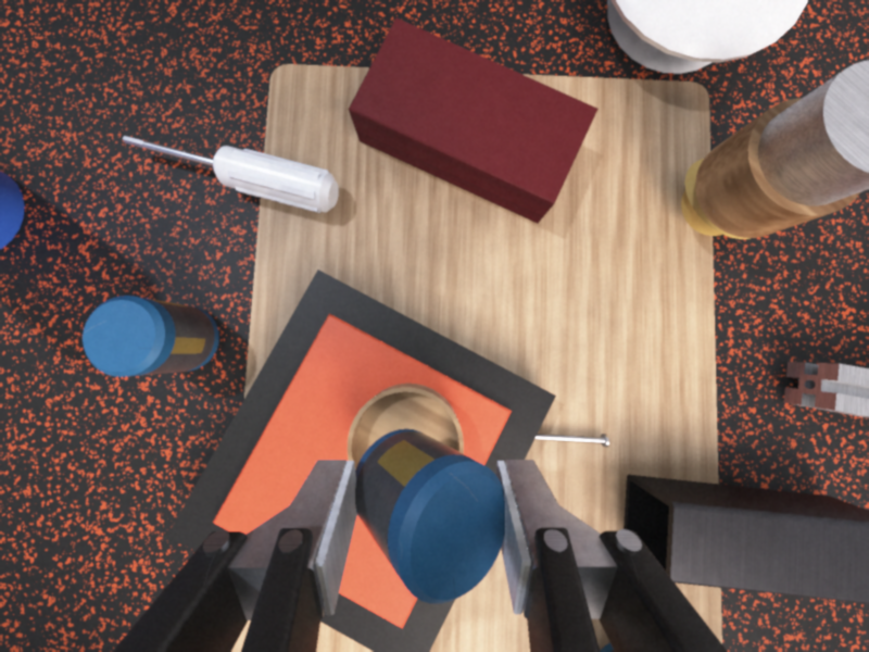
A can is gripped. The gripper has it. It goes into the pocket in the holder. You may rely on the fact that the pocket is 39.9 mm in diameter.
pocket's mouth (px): [405, 446]
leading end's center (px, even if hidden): [397, 476]
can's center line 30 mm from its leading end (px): [449, 522]
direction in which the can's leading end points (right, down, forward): [-0.52, 0.02, 0.85]
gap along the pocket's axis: 15.0 mm
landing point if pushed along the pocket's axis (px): [401, 460]
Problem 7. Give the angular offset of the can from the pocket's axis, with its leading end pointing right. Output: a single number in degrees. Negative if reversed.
-31
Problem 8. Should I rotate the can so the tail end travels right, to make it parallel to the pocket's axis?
no
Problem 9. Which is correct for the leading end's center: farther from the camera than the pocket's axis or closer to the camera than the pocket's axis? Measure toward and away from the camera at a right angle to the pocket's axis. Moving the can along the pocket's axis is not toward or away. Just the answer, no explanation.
farther
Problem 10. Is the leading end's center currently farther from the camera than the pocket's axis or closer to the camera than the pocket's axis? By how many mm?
farther, 5.2 mm
